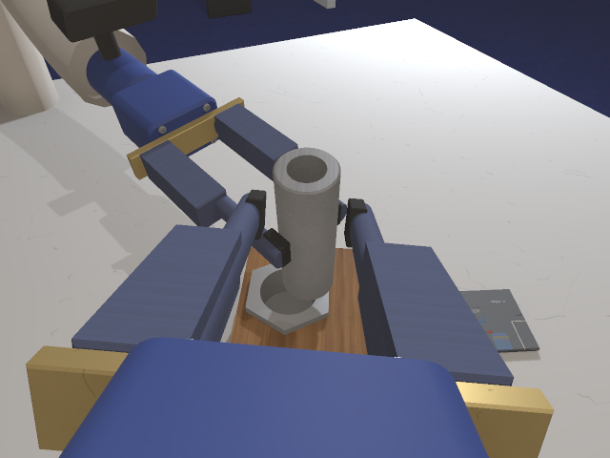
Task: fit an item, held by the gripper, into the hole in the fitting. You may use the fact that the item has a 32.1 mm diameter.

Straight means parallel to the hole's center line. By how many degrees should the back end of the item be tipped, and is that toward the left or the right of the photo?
1.9°, toward the right.
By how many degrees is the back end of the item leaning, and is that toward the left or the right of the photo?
1.9°, toward the left.
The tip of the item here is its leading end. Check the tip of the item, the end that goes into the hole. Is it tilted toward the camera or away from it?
Away from it
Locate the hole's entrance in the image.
(288, 290)
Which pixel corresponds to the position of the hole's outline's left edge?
(260, 290)
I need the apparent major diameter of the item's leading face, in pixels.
50 px
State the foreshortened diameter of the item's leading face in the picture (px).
43 px
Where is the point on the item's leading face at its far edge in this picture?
(307, 257)
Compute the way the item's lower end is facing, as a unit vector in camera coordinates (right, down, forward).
[0.01, 0.64, 0.77]
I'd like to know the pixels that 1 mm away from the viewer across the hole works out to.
1.2
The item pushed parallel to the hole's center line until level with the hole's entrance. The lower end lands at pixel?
(307, 288)
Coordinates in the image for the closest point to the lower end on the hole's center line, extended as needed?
(288, 279)
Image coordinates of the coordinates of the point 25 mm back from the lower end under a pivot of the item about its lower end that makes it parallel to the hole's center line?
(309, 251)
